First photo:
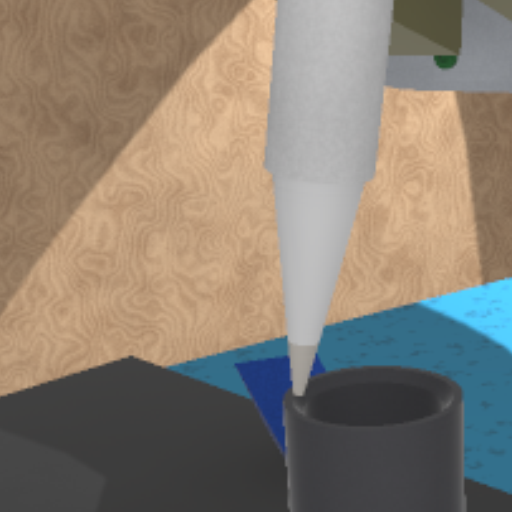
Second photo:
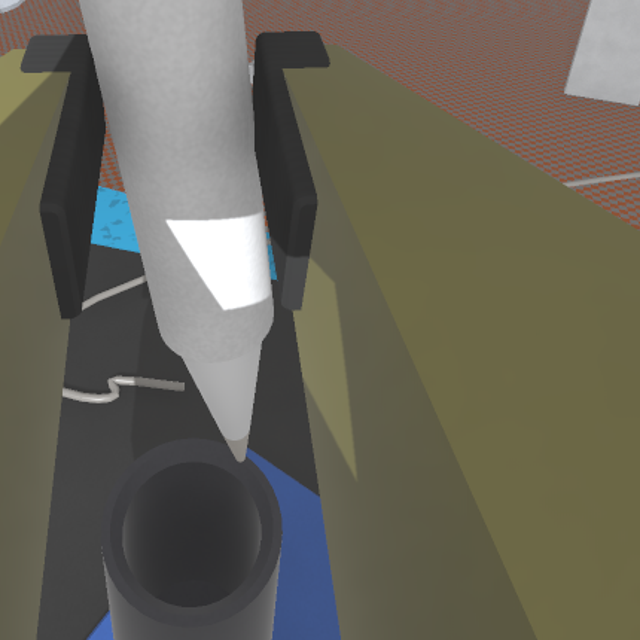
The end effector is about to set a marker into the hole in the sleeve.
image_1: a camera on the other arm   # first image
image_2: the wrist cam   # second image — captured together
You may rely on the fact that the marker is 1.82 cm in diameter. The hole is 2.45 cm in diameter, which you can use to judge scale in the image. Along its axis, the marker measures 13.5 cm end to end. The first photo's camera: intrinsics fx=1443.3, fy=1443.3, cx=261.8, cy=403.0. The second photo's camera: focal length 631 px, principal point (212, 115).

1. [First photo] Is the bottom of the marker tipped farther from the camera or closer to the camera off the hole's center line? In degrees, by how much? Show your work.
If it were straight, the marker would be seen about 69° from end-on
It's seen about 68° from end-on
Its tail end leans 69 - 68 = 1° closer to the camera, so its bottom points farther from the camera
So: 1° farther
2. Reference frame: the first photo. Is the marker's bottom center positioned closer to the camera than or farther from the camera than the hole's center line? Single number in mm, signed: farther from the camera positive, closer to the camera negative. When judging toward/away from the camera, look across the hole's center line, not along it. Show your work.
The first photo: bottom at (298, 393), hole at (372, 395)
The second photo: bottom at (240, 457), hole at (191, 520)
Let g be the gap along the axis, d the offset away from the first photo's camera, and s the offset to the right in the first photo
s ≈ -12.9 mm
In the first photo it looks 0.9 mm out along the axis: 0.93 g + 0.35 d + 0.01 s = 0.9
In the second photo it looks 9.8 mm out along the axis: 0.49 g - 0.76 d - 0.43 s = 9.8
Solving: g = 2.6 mm, d = -3.9 mm
So: -3.9
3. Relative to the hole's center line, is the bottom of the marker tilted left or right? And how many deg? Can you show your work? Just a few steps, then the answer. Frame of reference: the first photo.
Bottom at (298, 393)
50 mm back along its center line: (325, 104)
If it were straight, that would be at (281, 103)
The difference has a component of 43.6 px right
At about 6.23 px/mm, that's 43.6 / 6.23 = 7.0 mm
Its tail end leans asin(7.0 / 50) = 8° that way, so its bottom points left
So: 8° left
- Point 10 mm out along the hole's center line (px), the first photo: (370, 342)
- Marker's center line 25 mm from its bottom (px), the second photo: (225, 371)
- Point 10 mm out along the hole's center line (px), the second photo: (191, 486)
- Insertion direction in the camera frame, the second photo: [-0.01, 0.89, 0.46]
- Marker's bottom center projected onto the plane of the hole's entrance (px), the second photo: (240, 465)
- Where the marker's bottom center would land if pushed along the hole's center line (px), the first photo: (299, 407)
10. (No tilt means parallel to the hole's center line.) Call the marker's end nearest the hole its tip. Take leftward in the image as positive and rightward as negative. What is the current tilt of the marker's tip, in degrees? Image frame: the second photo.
-7°
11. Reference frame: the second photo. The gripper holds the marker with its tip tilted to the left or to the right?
The tip is tilted to the right.
